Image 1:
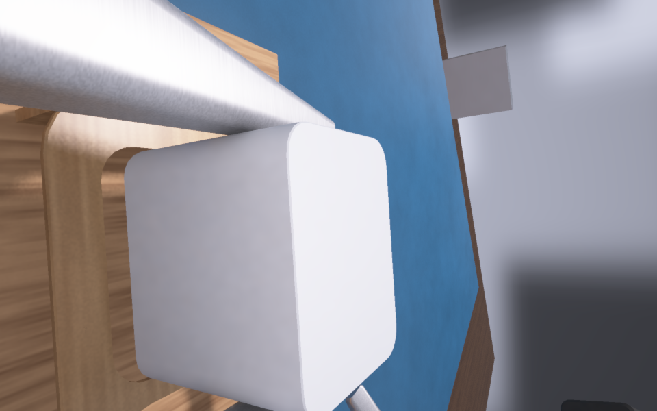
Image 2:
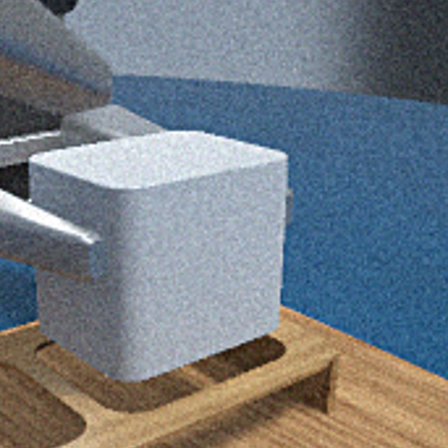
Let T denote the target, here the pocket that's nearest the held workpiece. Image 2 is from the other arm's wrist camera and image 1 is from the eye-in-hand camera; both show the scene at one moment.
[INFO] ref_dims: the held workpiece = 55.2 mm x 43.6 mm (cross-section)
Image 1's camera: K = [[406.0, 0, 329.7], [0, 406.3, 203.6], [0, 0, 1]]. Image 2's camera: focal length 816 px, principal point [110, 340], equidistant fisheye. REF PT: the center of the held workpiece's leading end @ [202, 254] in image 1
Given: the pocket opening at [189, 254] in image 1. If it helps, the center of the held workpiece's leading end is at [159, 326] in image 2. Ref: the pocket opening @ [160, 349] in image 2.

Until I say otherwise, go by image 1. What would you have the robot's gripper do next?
It's lined up and straight, so slide it straight in.
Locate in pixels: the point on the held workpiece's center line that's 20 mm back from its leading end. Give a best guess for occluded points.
[258, 255]
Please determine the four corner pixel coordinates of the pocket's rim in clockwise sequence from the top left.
[98, 143], [240, 156], [252, 332], [115, 395]
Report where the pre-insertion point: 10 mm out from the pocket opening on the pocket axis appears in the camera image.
[213, 255]
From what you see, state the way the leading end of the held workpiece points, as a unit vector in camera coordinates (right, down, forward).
[-0.86, 0.05, 0.51]
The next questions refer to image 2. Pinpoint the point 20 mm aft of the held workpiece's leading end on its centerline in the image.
[159, 256]
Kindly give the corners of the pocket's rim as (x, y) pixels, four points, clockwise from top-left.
[21, 349], [187, 296], [300, 350], [124, 421]
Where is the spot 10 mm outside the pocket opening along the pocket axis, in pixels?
[160, 316]
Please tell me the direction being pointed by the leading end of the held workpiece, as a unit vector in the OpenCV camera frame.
[0.03, 0.90, 0.44]
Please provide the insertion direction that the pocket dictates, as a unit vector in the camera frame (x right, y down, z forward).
[0.03, 0.90, 0.44]
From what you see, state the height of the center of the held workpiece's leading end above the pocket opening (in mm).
6.6
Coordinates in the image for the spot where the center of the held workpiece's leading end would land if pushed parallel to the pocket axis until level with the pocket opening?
[159, 348]
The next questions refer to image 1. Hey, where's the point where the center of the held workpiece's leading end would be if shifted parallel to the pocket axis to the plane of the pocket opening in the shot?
[186, 254]
